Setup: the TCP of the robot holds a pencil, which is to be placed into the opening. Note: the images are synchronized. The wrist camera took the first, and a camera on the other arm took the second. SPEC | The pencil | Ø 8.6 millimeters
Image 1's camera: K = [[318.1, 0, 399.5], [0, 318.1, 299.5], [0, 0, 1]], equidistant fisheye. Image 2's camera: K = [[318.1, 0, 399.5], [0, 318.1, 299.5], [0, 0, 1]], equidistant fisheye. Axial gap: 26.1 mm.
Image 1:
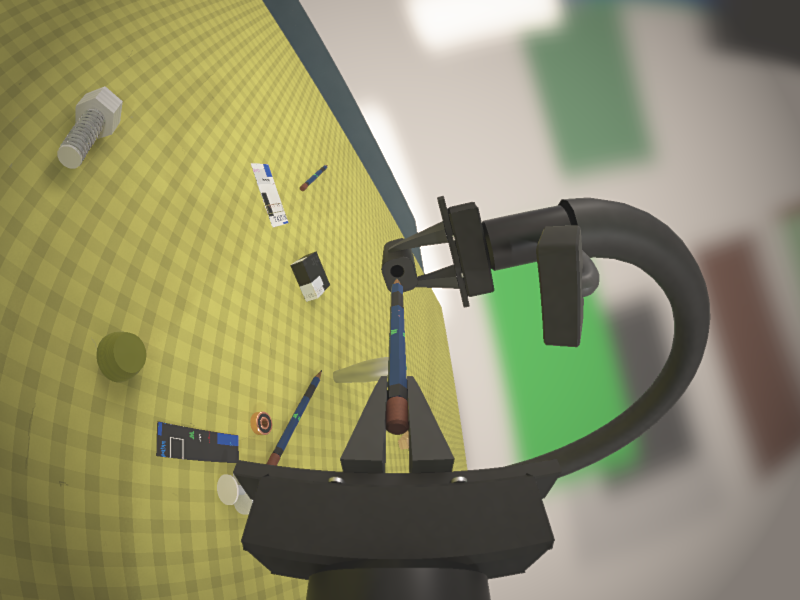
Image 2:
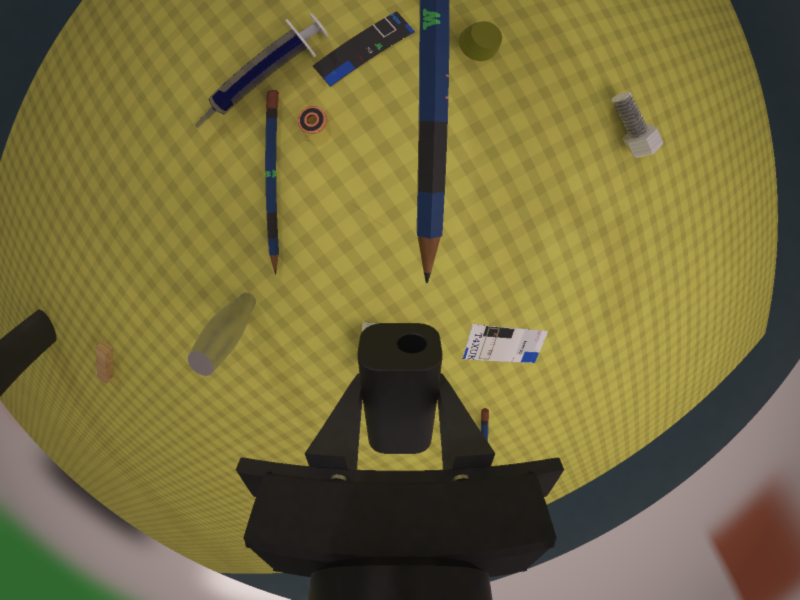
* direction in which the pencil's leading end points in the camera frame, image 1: [-0.01, -0.44, 0.90]
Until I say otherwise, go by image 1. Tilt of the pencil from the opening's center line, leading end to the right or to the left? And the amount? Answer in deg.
0 degrees
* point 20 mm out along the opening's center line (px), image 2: (413, 297)
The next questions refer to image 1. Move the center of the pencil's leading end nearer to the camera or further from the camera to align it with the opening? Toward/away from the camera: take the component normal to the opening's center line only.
further
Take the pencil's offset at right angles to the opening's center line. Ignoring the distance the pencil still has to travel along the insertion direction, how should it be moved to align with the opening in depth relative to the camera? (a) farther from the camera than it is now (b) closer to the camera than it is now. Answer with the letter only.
a
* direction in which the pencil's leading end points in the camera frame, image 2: [0.00, 0.84, 0.54]
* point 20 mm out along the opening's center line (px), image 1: (397, 281)
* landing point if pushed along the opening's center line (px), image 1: (396, 266)
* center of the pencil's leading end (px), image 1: (396, 278)
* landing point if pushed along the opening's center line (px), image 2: (423, 344)
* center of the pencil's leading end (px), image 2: (426, 282)
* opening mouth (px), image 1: (397, 271)
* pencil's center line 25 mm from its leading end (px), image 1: (396, 293)
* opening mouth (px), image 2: (411, 342)
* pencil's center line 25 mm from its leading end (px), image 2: (430, 207)
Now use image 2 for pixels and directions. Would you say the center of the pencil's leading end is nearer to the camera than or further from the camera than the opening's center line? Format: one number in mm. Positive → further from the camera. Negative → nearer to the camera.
0
